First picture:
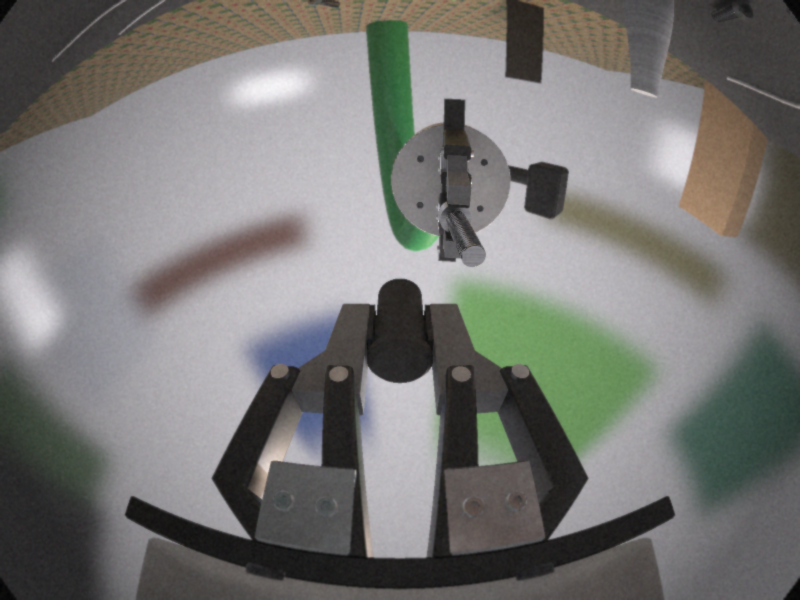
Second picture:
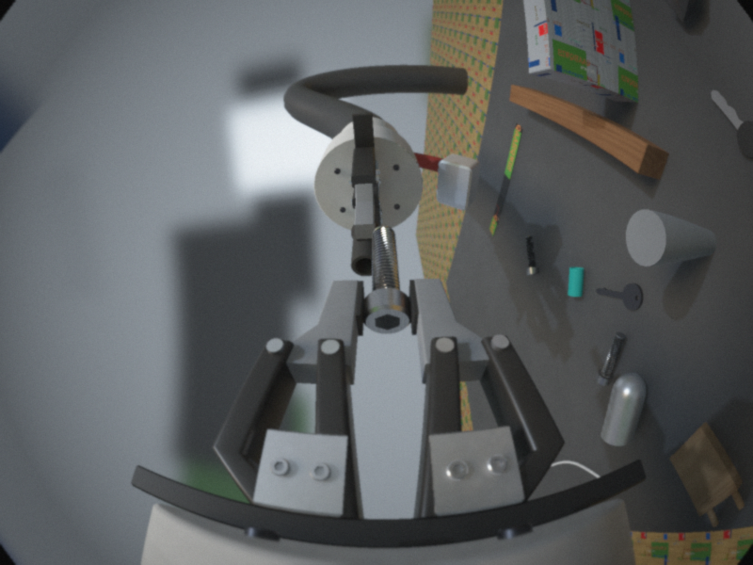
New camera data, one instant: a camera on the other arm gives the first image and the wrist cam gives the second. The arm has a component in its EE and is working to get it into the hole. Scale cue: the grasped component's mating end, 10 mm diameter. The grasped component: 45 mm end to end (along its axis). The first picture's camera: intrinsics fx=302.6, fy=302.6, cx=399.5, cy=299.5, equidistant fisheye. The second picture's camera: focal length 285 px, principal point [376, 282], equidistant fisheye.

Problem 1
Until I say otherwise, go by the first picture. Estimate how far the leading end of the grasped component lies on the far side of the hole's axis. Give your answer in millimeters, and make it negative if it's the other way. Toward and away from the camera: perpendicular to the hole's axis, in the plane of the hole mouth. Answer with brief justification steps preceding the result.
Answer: The first picture: leading end at [473, 256], hole at [400, 295]
The second picture: leading end at [383, 234], hole at [365, 266]
Let g be the gap along the axis, d the offset away from the first picture's camera, and s the offset to the right in the first picture
s ≈ 29.3 mm
In the first picture it looks 14.7 mm out along the axis: 0.6 g - 0.78 d + 0.18 s = 14.7
In the second picture it looks 7.4 mm across the axis (right is positive): -0.99 d + 0.13 s = 7.4
Solving: g = 11.0 mm, d = -3.6 mm
Answer: -3.6

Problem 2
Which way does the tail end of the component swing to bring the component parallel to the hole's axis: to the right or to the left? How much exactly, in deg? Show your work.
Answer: Leading end at [473, 256]
30 mm back along its center line: [458, 225]
If it were straight, that would be at [460, 224]
The difference has a component of 1.5 px to the left
At about 2.15 px/mm, that's 1.5 / 2.15 = 0.7 mm
Its tail end leans asin(0.7 / 30) = 1° that way, so its leading end points to the right
Answer: Right, 1 deg
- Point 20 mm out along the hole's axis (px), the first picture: [400, 266]
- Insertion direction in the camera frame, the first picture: [0.00, 0.61, -0.79]
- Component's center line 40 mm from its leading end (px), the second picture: [386, 309]
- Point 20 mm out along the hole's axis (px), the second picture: [365, 295]
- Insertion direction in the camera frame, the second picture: [-0.01, -0.71, 0.70]
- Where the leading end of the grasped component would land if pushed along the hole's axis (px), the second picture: [383, 220]
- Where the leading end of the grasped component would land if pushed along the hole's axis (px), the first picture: [480, 272]
